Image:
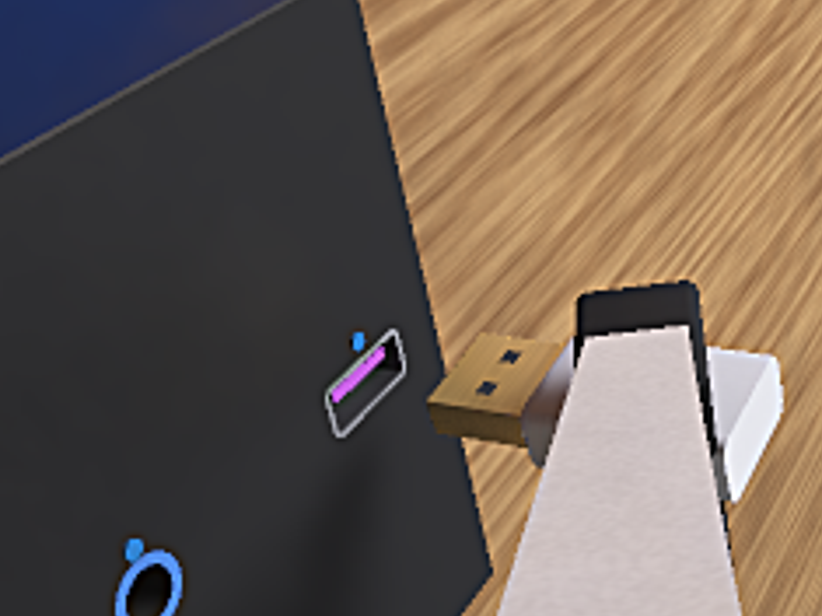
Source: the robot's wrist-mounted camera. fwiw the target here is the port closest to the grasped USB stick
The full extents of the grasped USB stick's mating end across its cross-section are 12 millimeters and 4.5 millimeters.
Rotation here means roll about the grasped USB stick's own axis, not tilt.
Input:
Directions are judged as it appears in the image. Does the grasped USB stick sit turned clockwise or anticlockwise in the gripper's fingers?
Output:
Anticlockwise
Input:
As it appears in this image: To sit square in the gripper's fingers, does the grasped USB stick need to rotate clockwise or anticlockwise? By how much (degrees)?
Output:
Clockwise, 6°
